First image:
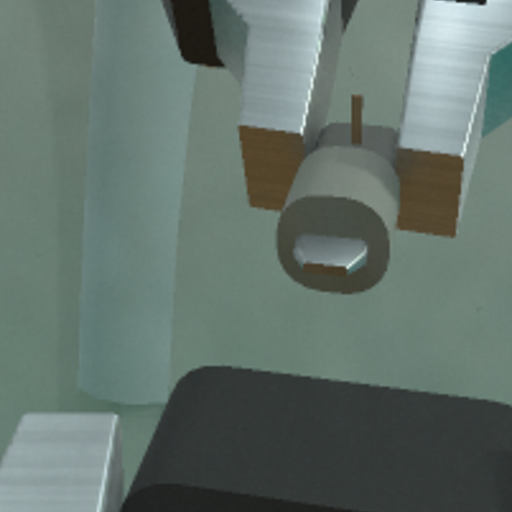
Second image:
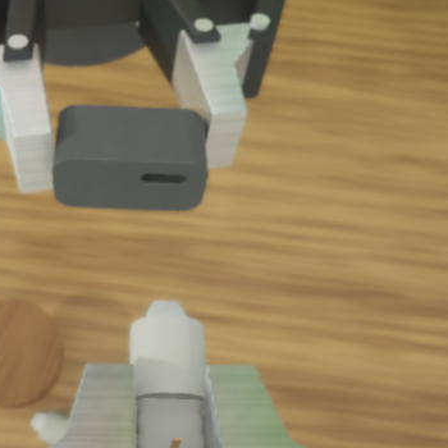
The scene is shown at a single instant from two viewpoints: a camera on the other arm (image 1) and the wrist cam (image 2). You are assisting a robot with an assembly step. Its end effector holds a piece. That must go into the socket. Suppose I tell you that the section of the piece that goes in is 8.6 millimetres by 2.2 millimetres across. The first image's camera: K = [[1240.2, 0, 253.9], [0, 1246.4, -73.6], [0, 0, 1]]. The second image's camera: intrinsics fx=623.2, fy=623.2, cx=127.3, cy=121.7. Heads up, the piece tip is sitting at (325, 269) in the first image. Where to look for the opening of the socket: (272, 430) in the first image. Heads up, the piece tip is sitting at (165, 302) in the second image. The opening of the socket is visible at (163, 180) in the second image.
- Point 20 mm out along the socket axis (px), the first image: (308, 310)
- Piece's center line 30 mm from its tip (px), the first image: (358, 154)
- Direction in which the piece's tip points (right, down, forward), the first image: [-0.21, 0.26, -0.94]
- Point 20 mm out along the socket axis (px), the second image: (166, 260)
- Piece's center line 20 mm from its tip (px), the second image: (169, 412)
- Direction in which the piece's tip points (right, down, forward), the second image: [0.01, -0.75, 0.66]
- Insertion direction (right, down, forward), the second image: [0.01, -0.75, 0.66]
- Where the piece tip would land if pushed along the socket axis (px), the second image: (161, 180)
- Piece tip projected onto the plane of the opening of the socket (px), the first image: (277, 434)
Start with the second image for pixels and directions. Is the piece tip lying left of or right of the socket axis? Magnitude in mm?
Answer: 0 mm
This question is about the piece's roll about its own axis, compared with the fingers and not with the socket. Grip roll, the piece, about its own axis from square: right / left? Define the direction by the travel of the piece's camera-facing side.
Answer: Right
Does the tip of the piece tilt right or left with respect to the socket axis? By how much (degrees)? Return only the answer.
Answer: 0°
